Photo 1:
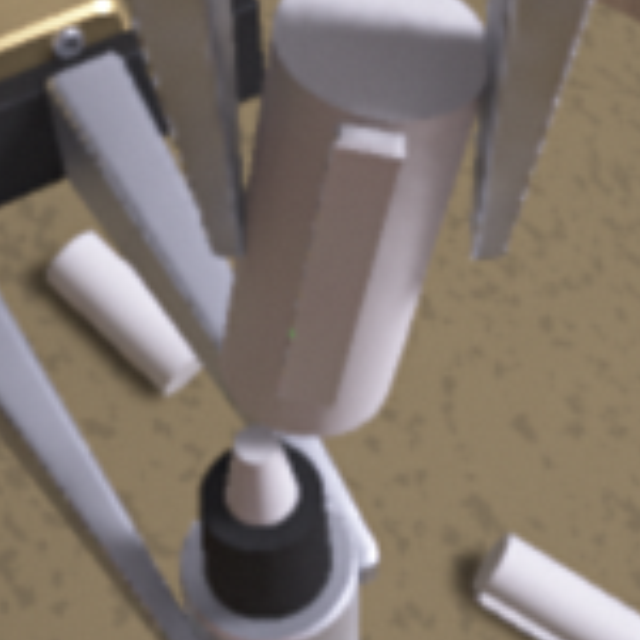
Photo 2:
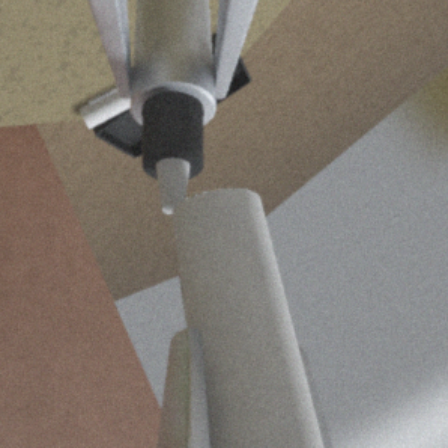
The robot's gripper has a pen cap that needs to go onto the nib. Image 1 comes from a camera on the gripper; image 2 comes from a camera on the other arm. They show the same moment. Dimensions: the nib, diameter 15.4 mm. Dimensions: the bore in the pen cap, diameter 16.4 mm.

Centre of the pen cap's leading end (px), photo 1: [305, 365]
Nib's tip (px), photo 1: [256, 443]
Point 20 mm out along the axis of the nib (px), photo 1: [245, 330]
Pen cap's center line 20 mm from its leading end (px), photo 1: [333, 247]
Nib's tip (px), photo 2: [172, 209]
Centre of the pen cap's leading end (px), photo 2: [215, 206]
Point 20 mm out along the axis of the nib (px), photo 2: [172, 308]
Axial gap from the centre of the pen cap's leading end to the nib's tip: 2 mm
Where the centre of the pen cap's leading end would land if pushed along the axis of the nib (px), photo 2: [215, 199]
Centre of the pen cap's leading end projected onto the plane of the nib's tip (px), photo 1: [306, 374]

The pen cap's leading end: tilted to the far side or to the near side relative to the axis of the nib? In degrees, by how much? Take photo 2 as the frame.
5° to the near side

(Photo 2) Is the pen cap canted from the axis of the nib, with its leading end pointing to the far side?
No

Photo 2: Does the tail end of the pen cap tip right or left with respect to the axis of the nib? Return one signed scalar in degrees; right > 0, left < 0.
8

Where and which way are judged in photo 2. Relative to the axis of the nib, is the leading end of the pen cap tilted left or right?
Left

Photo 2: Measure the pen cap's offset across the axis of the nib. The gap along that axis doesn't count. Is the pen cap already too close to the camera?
Yes

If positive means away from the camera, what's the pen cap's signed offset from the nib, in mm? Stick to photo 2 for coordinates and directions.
-4 mm

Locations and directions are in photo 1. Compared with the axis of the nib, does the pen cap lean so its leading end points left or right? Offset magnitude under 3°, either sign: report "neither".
Left

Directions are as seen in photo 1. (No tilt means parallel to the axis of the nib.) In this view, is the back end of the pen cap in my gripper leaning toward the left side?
No
